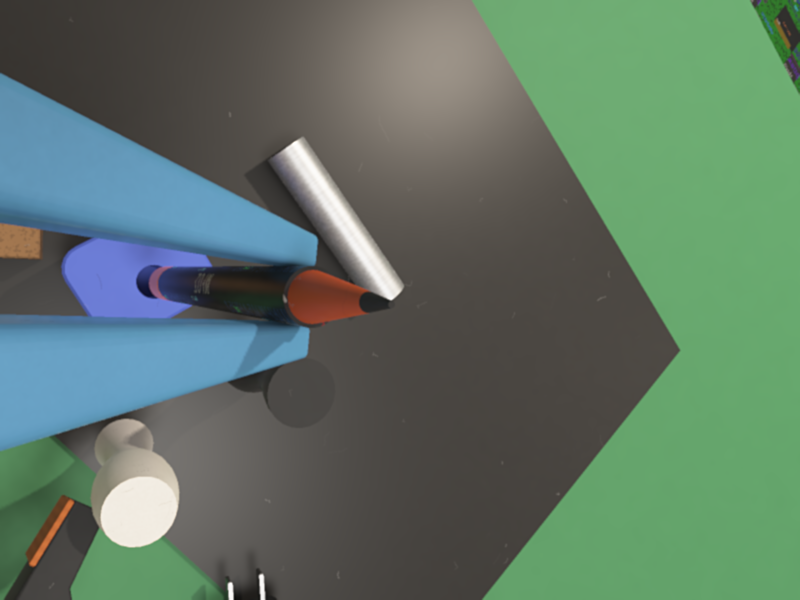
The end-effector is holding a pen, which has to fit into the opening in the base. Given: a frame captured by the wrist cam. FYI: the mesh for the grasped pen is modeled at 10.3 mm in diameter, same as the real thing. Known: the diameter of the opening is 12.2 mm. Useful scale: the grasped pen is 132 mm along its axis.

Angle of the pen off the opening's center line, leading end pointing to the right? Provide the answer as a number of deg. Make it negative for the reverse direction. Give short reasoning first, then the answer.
Leading end at (166, 283)
50 mm back along its center line: (212, 287)
If it were straight, that would be at (190, 285)
The difference has a component of 22.5 px to the right
At about 4.34 px/mm, that's 22.5 / 4.34 = 5.2 mm
Its back end leans asin(5.2 / 50) = 6° that way, so its leading end points to the left
So: -6

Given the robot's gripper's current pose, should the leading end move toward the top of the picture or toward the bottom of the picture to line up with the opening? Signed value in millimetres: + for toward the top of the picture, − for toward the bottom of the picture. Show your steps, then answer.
Leading end at (166, 283), opening at (154, 281)
Gap along the axis ≈ 34.3 mm
Pushed straight in, it lands at (155, 282)
Its miss has a component of 0.4 px toward the bottom of the picture
Scale that way ≈ 2.81 px/mm
Offset = 0.4 / 2.81 = 0.1 mm
So: +0.1

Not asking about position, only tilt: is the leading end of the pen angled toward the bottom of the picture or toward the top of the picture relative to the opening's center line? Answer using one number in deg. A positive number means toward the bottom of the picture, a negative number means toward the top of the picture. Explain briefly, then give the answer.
Leading end at (166, 283)
50 mm back along its center line: (212, 287)
If it were straight, that would be at (190, 285)
The difference has a component of 2.4 px toward the bottom of the picture
At about 4.19 px/mm, that's 2.4 / 4.19 = 0.6 mm
Its back end leans asin(0.6 / 50) = 1° that way, so its leading end points toward the top of the picture
So: -1

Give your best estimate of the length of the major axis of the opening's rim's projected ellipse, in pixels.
36 px

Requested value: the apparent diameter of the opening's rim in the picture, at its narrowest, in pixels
34 px

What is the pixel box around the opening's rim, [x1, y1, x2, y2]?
[136, 264, 172, 298]

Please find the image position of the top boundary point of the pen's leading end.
(165, 269)

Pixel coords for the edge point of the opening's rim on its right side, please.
(172, 281)

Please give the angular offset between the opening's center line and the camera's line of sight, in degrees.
5°

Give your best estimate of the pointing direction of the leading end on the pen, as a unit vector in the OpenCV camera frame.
[-0.54, -0.04, 0.84]
